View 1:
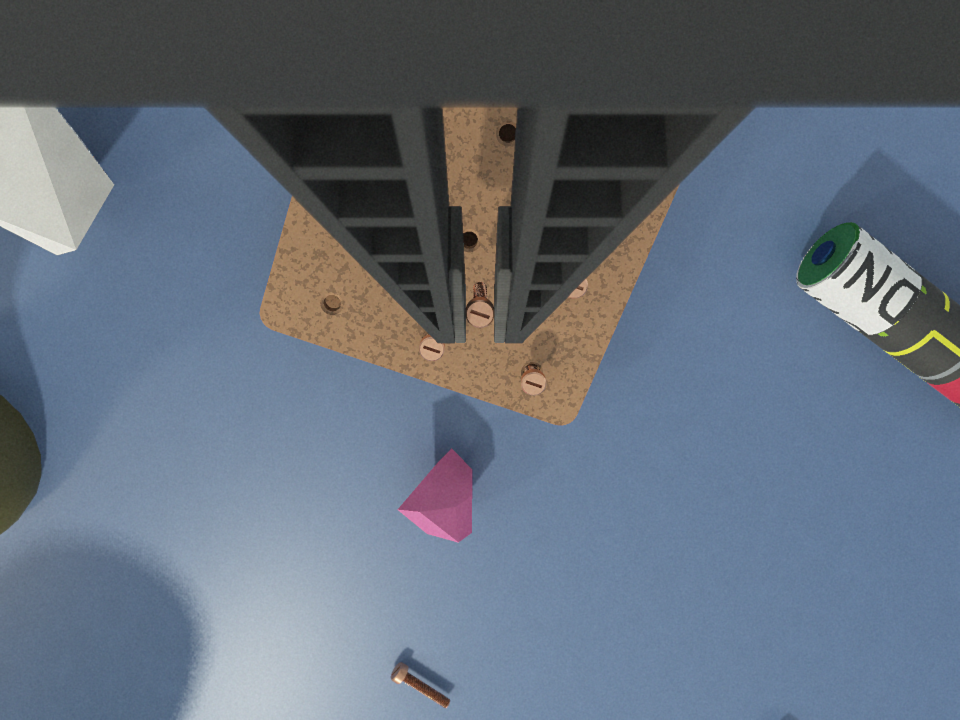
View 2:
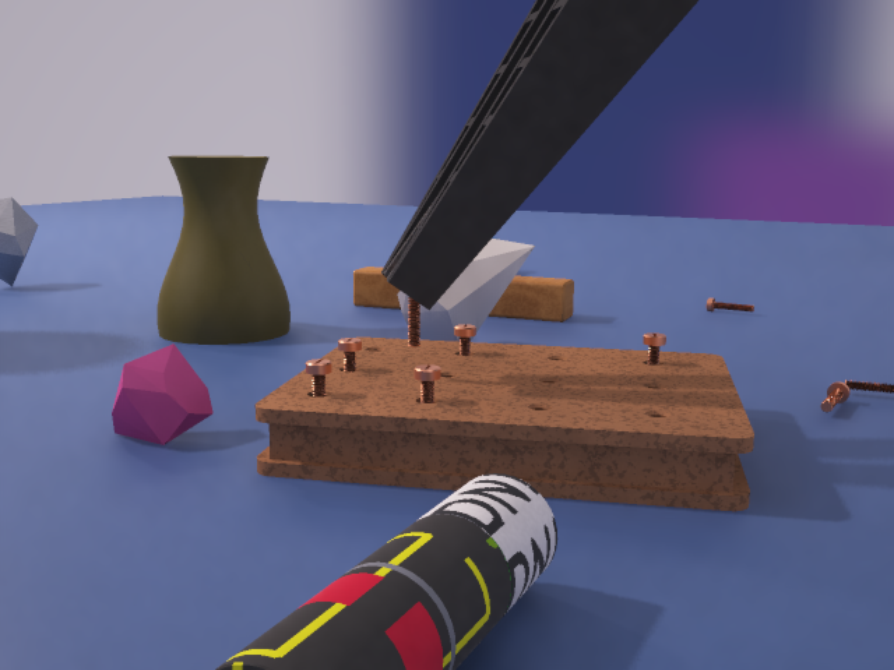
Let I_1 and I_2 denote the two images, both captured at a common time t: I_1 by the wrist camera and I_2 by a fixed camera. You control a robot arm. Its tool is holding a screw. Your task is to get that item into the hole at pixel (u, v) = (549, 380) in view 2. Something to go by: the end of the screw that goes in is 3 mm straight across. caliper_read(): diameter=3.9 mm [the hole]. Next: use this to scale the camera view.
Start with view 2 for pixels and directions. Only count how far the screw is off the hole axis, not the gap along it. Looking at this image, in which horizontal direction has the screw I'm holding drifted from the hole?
To the left.
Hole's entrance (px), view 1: (508, 133)
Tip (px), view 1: (479, 287)
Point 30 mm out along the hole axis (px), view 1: (513, 150)
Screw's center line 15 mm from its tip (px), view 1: (479, 308)
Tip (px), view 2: (414, 345)
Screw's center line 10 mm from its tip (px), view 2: (414, 303)
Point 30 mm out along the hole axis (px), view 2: (553, 252)
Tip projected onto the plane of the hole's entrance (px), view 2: (414, 378)
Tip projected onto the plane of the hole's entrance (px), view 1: (479, 278)
